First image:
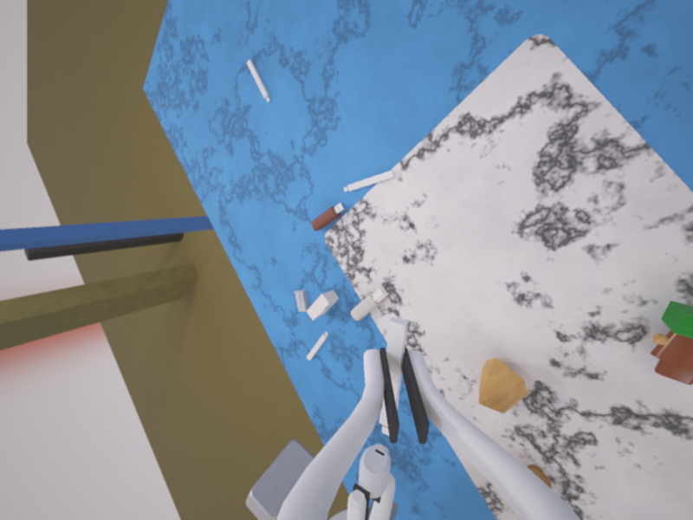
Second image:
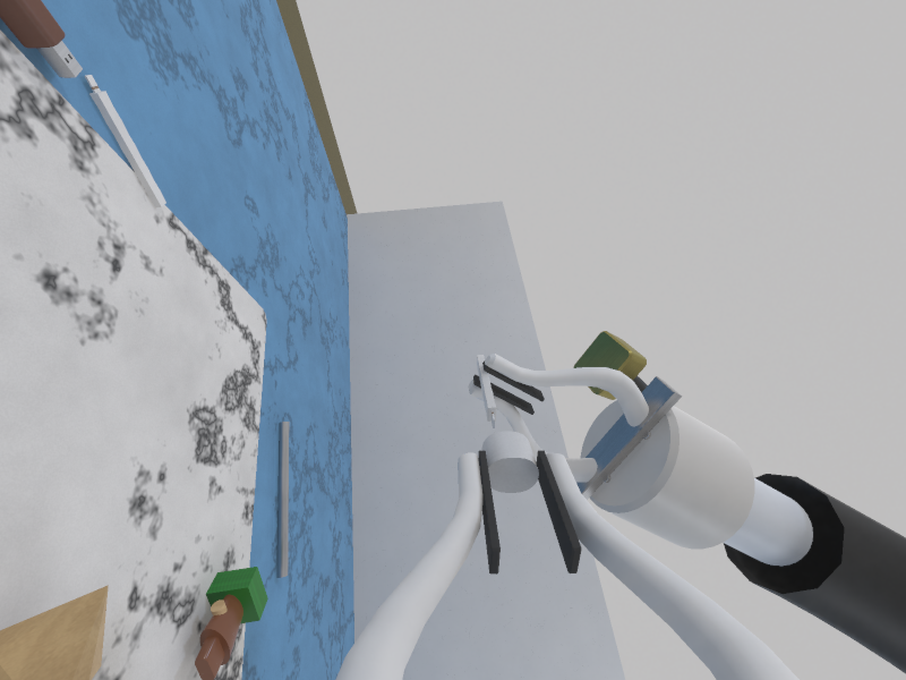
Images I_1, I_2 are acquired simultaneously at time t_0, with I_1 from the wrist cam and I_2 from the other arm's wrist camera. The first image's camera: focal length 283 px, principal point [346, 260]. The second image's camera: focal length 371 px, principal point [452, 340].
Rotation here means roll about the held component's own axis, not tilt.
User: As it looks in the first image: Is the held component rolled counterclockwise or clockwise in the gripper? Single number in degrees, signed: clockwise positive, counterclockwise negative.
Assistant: 31
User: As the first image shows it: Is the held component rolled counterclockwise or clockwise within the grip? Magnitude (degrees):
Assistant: clockwise, 31°
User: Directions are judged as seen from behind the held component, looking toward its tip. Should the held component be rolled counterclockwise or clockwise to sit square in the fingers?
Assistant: counterclockwise
